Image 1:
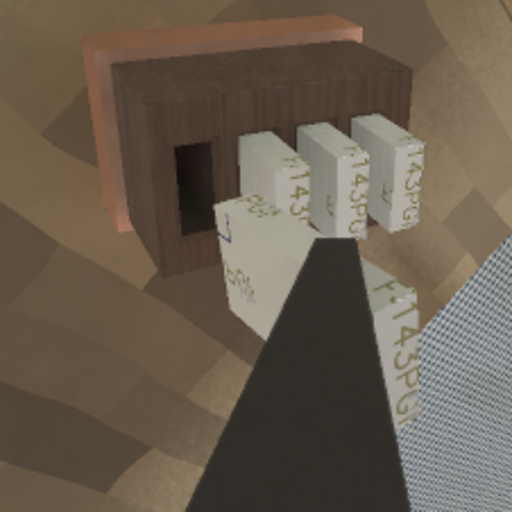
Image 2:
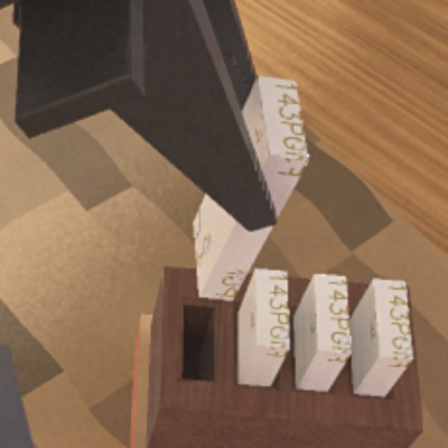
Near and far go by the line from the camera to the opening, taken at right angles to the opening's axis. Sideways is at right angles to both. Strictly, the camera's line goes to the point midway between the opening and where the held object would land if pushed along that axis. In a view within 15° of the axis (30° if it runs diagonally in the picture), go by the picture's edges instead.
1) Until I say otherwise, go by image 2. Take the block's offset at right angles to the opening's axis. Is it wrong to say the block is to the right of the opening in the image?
Yes
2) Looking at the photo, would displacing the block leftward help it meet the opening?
No
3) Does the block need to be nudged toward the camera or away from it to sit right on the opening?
Toward it
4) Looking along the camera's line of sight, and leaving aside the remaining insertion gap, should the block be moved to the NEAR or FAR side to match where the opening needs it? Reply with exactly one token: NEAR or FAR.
NEAR
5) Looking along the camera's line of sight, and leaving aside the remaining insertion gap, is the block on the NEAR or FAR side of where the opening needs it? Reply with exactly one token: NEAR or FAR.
FAR
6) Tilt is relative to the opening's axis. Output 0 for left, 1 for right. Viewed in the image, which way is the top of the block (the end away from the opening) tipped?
1
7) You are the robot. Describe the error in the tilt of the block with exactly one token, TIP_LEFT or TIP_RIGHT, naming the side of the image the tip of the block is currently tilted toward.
TIP_LEFT
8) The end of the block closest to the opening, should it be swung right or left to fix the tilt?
It should be swung right.
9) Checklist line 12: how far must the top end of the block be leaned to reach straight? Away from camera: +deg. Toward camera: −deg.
-7°
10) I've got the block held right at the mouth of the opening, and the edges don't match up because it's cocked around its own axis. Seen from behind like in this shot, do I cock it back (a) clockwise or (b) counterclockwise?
a
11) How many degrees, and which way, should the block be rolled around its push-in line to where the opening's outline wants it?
3° clockwise.
